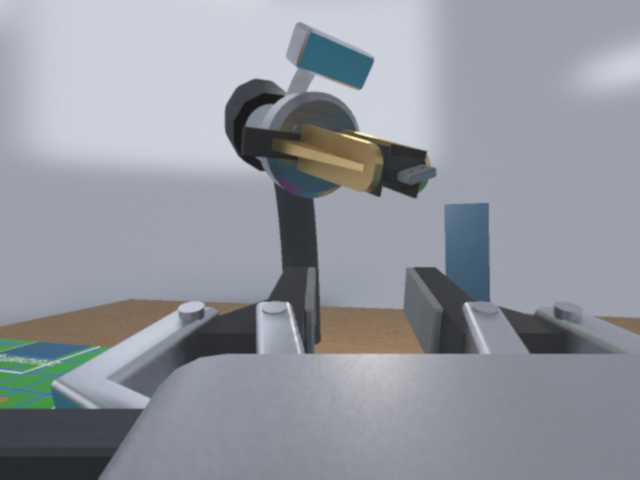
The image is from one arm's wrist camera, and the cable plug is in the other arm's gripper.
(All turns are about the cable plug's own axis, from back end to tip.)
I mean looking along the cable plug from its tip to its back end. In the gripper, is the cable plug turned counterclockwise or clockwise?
Counterclockwise
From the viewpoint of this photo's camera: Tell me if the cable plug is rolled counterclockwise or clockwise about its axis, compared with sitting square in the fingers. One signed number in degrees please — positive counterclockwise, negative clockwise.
+19
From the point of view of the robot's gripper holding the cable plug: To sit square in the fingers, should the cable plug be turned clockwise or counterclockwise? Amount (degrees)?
Counterclockwise, 19°
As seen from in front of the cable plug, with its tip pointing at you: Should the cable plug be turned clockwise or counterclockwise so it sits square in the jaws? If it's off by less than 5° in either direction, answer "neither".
Clockwise
